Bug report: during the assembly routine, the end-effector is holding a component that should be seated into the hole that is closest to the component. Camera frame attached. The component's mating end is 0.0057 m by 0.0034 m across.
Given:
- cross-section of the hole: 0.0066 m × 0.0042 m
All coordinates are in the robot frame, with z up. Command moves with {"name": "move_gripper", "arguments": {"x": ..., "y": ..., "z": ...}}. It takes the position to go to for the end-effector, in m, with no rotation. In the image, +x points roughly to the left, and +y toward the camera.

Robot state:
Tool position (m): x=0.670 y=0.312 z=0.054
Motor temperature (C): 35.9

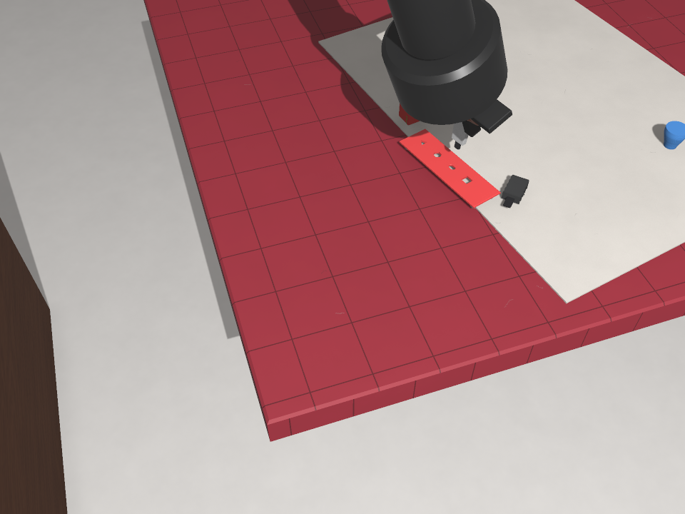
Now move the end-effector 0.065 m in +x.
{"name": "move_gripper", "arguments": {"x": 0.735, "y": 0.312, "z": 0.054}}
